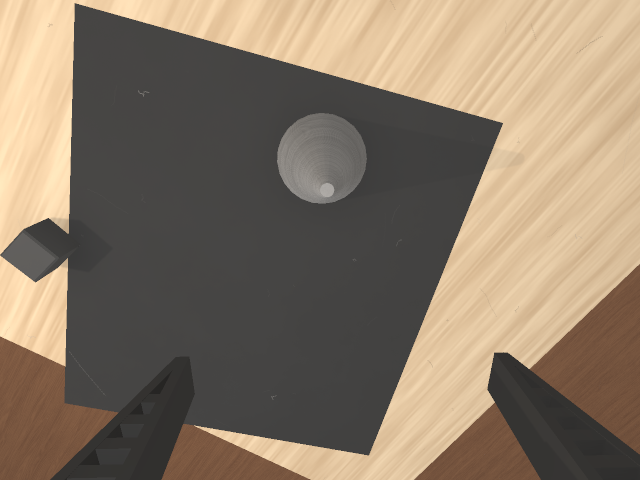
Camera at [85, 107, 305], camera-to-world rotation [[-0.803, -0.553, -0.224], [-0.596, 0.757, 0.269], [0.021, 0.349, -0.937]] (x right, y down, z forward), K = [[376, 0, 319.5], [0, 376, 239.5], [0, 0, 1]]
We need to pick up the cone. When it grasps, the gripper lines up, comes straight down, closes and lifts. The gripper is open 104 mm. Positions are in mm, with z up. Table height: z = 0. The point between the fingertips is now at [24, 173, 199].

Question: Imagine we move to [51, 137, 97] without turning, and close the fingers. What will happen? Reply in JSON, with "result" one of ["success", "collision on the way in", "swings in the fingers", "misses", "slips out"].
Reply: {"result": "success"}

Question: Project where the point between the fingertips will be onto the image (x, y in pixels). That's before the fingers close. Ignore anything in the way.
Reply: [328, 184]

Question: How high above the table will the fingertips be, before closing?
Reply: 97 mm

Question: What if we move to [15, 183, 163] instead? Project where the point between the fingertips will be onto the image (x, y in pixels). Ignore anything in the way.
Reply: [338, 341]

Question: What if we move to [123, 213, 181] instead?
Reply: [53, 282]
